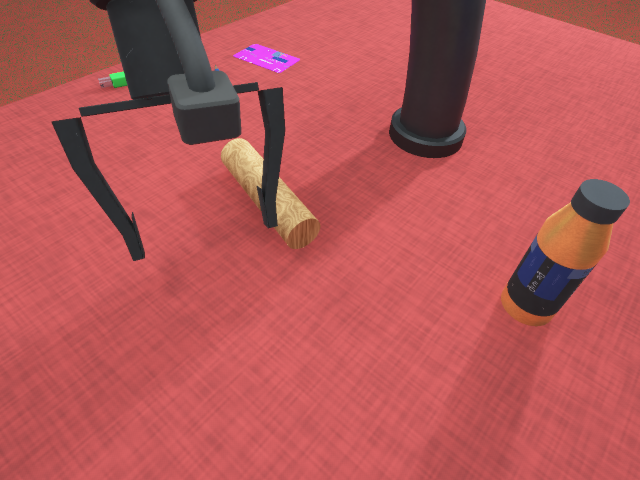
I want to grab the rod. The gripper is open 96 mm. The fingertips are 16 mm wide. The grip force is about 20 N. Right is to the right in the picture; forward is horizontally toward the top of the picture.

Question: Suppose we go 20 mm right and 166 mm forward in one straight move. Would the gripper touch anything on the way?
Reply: No
